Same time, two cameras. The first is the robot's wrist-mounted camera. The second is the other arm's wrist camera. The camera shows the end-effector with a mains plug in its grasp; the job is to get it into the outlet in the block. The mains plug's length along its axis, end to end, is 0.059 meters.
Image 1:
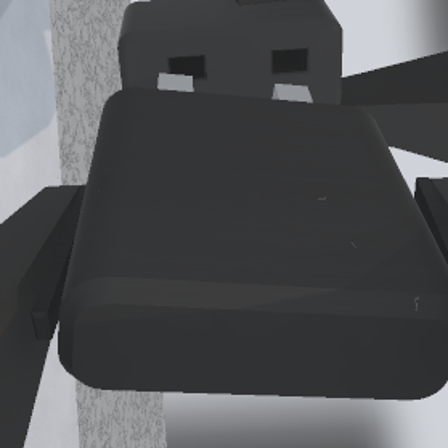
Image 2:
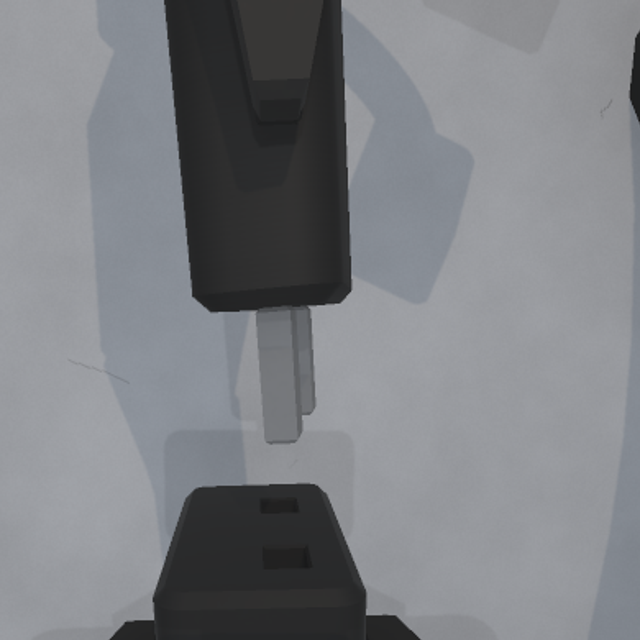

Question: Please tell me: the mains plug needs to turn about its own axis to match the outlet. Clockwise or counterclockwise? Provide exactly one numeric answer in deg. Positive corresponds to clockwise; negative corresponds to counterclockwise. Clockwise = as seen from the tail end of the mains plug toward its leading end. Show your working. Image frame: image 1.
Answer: Across its leading end, its midline runs from [158, 81] to [305, 94]
Matched to the outlet, that would run from [158, 92] to [306, 83]
So it's rolled about 10° clockwise
Answer: -10
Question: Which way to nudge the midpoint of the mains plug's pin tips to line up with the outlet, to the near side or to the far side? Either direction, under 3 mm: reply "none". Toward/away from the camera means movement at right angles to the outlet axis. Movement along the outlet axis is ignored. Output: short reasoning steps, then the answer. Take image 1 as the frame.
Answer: Image 1: leading end at [232, 87], outlet at [238, 65]
Image 2: leading end at [294, 424], outlet at [282, 527]
Let g be the gap along the axis, d the offset away from image 1's camera, and s the offset to the right in image 1
s ≈ -2.1 mm
In image 1 it looks 3.9 mm out along the axis: 0.42 g + 0.91 d + 0.02 s = 3.9
In image 2 it looks 14.4 mm out along the axis: 0.95 g - 0.06 d - 0.32 s = 14.4
Solving: g = 14.3 mm, d = -2.3 mm
Answer: none
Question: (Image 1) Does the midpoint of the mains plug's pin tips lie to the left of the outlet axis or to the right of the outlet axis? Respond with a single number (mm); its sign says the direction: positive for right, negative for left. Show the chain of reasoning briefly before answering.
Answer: Leading end at [232, 87], outlet at [238, 65]
Gap along the axis ≈ 14.3 mm
Pushed straight in, it lands at [226, 57]
Its miss has a component of 10.1 px left
Scale that way ≈ 4.73 px/mm
Offset = 10.1 / 4.73 = 2.1 mm
Answer: -2.1
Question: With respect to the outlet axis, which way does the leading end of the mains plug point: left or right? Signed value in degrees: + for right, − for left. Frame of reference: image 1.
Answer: 1
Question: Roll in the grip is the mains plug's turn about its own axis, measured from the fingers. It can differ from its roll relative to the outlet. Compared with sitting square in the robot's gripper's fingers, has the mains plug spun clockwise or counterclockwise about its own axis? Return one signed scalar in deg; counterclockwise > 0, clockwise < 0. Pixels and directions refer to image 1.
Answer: -10
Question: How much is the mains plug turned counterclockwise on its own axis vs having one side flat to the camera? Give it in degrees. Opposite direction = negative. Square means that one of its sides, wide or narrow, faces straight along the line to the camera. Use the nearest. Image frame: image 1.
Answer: -15
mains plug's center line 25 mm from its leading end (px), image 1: [243, 165]
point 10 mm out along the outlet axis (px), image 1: [243, 86]
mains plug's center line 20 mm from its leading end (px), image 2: [285, 275]
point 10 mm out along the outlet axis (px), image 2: [281, 459]
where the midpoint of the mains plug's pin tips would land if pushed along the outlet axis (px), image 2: [295, 521]
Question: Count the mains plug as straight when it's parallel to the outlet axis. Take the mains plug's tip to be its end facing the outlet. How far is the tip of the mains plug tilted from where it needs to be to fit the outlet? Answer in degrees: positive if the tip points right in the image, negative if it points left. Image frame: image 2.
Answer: +3°
